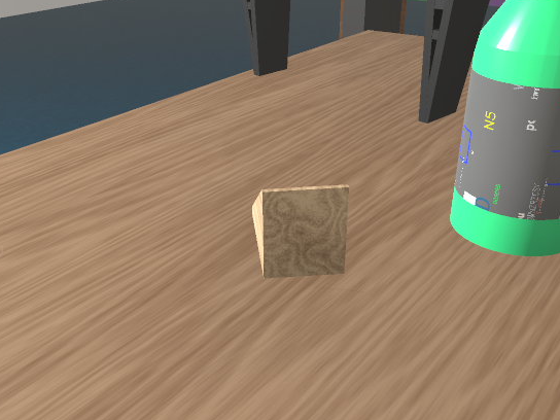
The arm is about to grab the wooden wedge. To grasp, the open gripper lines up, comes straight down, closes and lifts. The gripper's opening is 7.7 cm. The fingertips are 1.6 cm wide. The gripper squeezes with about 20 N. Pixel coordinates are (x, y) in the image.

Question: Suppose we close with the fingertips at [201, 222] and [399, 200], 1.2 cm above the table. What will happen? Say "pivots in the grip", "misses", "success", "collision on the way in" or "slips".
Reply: success
